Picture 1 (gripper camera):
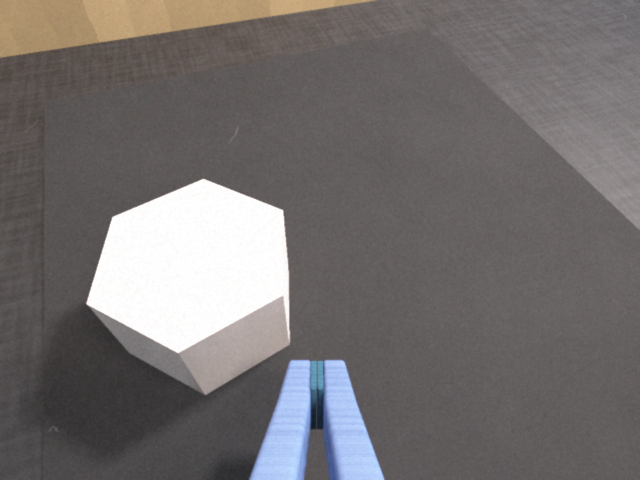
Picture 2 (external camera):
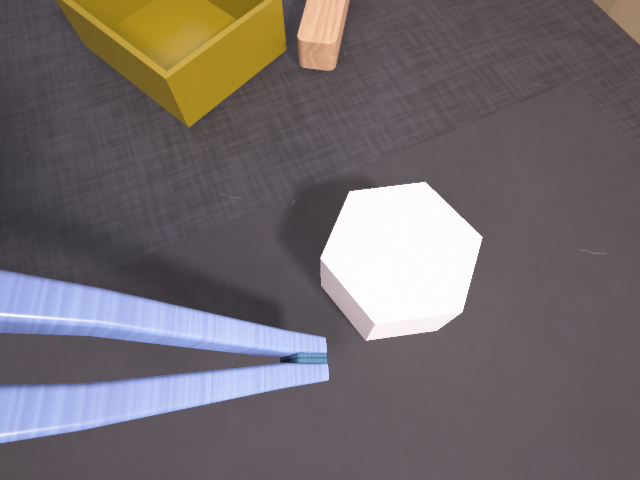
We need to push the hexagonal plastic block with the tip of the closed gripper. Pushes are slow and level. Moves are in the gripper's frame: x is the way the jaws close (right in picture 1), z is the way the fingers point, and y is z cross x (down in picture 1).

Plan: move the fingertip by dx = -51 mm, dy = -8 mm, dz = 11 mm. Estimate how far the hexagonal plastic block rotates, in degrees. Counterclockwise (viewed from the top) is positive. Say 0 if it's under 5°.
-28
